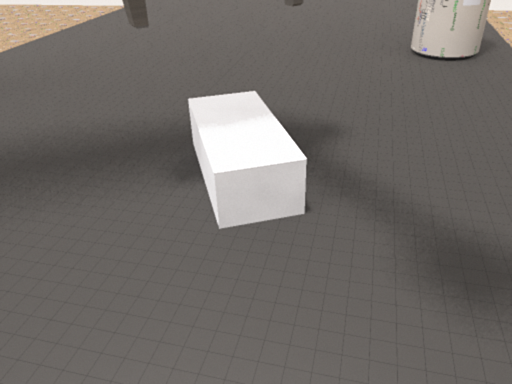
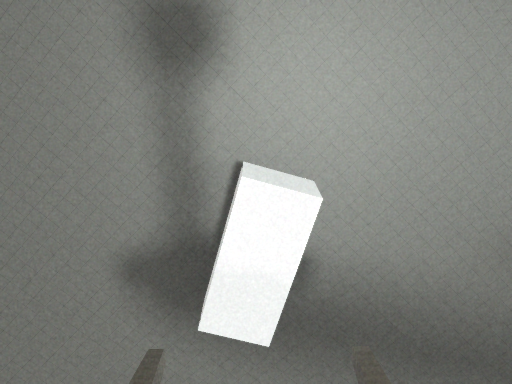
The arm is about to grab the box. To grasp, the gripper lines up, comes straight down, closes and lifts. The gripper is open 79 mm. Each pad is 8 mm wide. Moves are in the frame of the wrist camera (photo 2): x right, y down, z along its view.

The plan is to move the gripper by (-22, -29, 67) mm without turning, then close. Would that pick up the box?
No

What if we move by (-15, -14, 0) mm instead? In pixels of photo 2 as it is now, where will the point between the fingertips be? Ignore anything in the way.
(222, 320)

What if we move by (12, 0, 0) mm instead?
(285, 353)

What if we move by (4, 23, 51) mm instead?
(265, 355)

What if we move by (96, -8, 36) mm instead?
(444, 307)

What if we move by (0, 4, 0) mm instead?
(258, 363)
